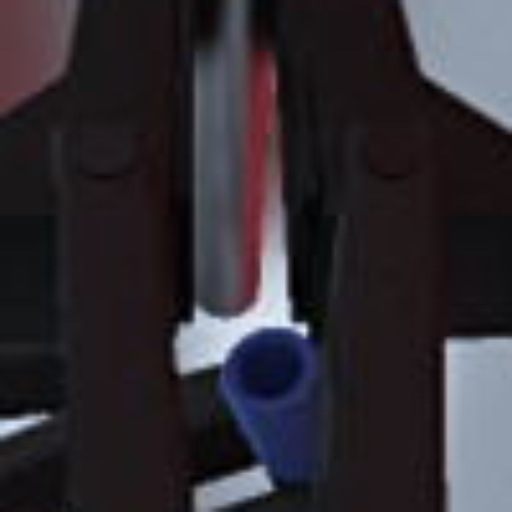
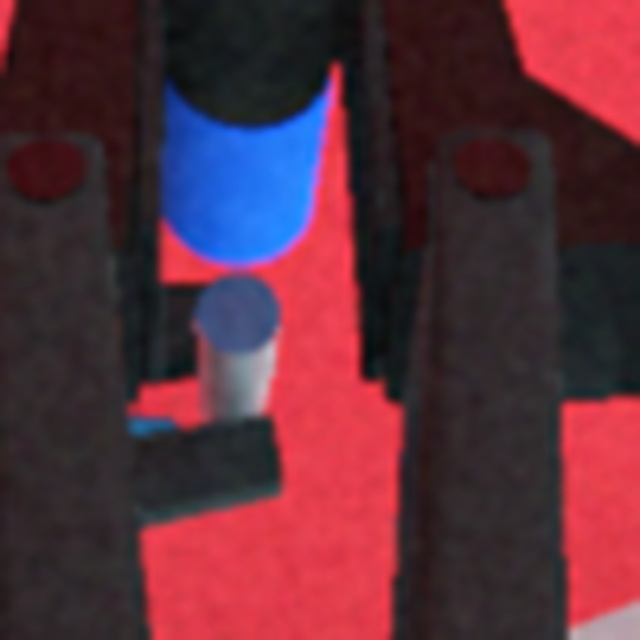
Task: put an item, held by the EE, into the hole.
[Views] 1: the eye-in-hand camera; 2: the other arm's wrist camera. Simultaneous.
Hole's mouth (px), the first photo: (270, 369)
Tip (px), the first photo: (225, 290)
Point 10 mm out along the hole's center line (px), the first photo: (253, 331)
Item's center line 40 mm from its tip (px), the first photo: (233, 42)
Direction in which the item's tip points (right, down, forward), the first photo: [-0.01, 0.70, 0.72]
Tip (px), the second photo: (239, 313)
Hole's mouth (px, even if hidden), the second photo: (236, 200)
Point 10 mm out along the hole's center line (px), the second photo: (230, 257)
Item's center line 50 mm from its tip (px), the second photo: (232, 399)
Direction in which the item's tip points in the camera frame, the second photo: [-0.01, -0.37, -0.93]
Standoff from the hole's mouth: 19 mm
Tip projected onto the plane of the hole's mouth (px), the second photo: (249, 214)
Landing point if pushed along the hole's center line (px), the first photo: (258, 364)
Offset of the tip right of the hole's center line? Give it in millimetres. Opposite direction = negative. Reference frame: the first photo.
-1
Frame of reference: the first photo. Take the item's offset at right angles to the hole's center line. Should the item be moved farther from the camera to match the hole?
No
